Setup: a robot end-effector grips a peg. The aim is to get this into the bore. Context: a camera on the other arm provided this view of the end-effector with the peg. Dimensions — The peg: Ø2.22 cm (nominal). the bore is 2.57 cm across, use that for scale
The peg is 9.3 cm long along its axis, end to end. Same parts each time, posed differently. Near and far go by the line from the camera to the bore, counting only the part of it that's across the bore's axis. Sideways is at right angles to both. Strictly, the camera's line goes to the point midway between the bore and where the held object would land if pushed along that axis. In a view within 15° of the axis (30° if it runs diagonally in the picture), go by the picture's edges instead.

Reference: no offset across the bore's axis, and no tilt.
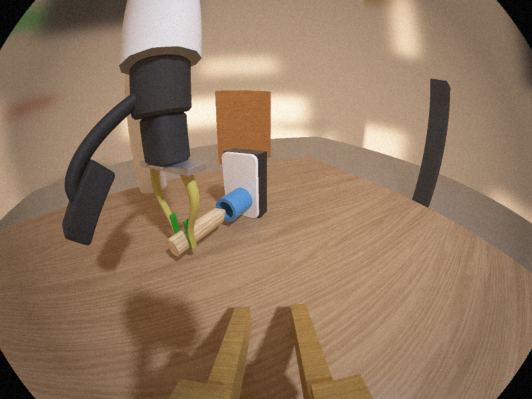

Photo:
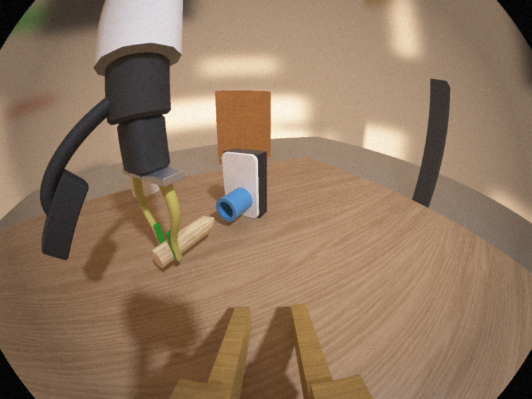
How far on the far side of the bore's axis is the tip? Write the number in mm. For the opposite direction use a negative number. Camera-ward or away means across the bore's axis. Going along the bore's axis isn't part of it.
0.0
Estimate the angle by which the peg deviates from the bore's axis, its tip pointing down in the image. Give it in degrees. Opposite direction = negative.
0
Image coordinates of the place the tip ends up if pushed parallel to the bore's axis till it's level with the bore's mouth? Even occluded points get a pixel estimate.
(225,210)
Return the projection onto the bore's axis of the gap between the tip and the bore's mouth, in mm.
26.7

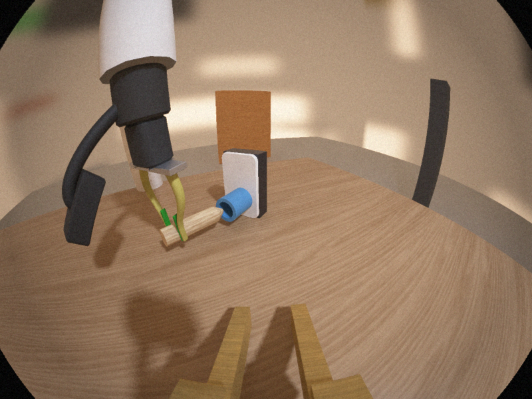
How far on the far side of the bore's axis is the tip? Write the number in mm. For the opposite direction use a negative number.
5.7
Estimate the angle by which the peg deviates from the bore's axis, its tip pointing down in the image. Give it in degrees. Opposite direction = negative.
8
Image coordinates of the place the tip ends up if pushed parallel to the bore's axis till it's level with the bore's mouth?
(222,210)
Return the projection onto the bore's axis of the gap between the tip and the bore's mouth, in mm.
0.8

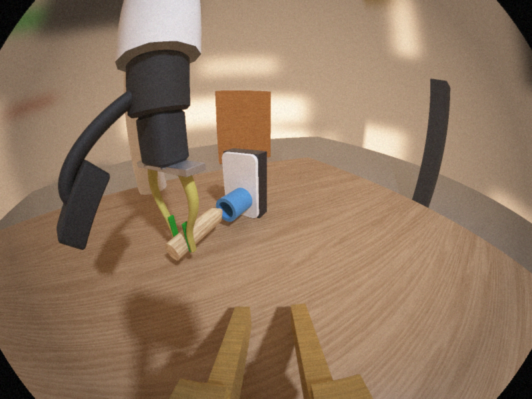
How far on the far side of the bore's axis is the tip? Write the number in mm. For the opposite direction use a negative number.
-2.3
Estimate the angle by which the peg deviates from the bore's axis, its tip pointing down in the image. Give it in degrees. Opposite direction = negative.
-4
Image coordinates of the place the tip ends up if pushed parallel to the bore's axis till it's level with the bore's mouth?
(225,207)
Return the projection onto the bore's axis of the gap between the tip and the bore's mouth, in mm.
9.6

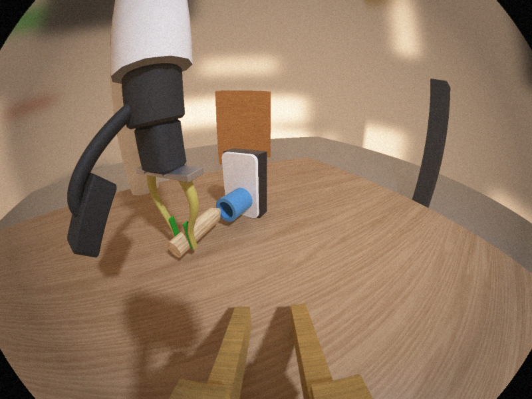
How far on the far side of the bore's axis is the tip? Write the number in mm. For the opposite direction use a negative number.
10.7
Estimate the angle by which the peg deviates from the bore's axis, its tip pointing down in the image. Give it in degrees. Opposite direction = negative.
-5
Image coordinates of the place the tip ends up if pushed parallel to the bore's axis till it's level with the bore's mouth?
(219,209)
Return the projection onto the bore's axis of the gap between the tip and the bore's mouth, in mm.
0.8

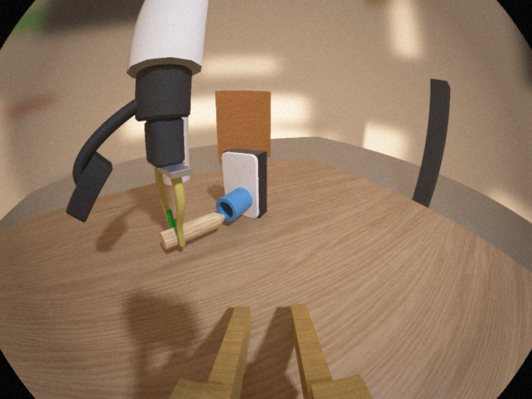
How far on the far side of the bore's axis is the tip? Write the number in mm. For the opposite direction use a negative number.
5.7
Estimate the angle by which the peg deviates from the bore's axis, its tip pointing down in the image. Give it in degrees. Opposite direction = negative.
12
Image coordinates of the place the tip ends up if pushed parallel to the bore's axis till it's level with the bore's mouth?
(225,215)
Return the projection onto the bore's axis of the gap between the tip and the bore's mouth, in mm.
4.6

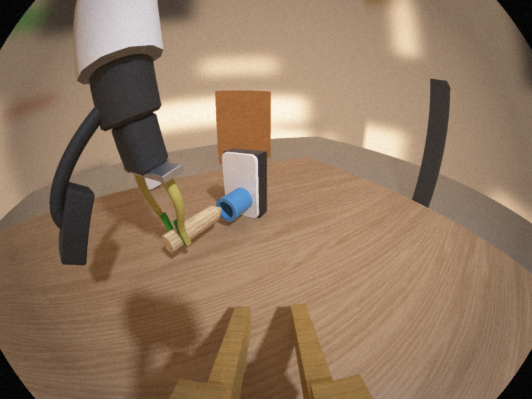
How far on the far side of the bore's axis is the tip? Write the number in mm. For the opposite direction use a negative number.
2.0
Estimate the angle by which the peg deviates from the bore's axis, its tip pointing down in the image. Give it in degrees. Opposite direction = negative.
1
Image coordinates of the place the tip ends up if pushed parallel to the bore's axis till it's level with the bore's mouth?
(222,207)
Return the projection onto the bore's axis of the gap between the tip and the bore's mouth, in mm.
5.3

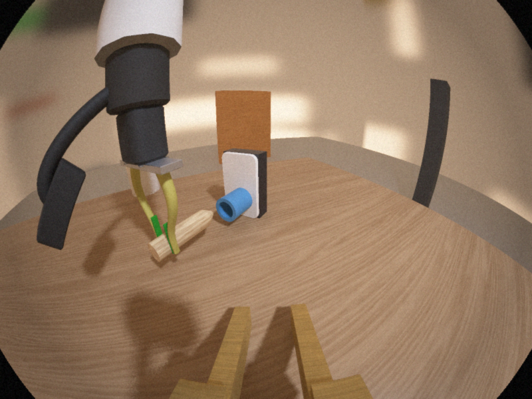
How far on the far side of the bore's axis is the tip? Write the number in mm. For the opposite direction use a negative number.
-4.2
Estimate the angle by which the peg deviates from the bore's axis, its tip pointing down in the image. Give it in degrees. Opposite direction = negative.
0
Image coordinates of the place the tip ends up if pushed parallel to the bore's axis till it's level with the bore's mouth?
(224,204)
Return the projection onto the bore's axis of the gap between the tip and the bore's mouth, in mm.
26.3
